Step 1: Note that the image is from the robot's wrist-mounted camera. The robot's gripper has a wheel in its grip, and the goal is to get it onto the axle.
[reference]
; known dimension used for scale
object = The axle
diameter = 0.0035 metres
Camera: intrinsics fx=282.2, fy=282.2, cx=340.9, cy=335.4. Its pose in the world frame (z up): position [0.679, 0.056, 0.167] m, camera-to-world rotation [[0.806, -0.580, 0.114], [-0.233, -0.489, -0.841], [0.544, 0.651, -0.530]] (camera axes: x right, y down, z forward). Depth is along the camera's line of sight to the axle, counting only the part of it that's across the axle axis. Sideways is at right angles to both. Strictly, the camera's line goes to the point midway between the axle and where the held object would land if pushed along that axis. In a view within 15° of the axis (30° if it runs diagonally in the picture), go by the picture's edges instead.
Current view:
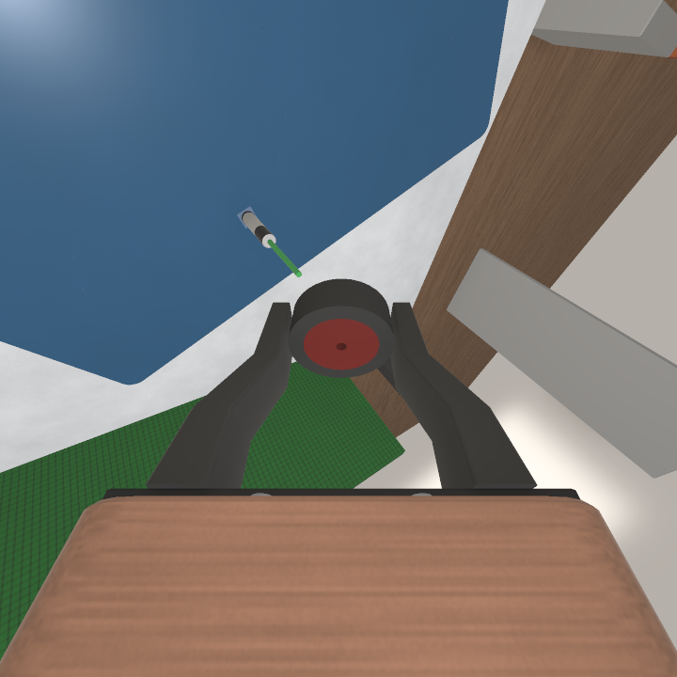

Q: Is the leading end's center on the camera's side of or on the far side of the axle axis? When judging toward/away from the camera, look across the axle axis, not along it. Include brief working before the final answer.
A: Leading end at x=341, y=317, axle at x=299, y=275
Gap along the axis ≈ 47.7 mm
Pushed straight on, it lands at x=297, y=269
Its miss has a component of 5.2 px towards the camera
Scale that way ≈ 1.4 px/mm
Offset = 5.2 / 1.4 = 3.7 mm
Answer: camera's side

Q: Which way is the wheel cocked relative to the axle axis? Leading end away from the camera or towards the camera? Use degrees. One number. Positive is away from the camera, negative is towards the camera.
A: +17

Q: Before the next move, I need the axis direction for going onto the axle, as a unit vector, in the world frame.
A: [0.00, -0.07, -1.00]

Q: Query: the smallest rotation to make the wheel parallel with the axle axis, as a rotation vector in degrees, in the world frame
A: [11, 30, -2]

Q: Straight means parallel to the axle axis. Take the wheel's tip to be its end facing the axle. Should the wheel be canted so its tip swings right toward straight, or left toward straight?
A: Left

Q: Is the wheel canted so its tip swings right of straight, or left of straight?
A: Right
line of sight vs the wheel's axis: 42 degrees
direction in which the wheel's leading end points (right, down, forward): [0.00, -0.72, 0.70]
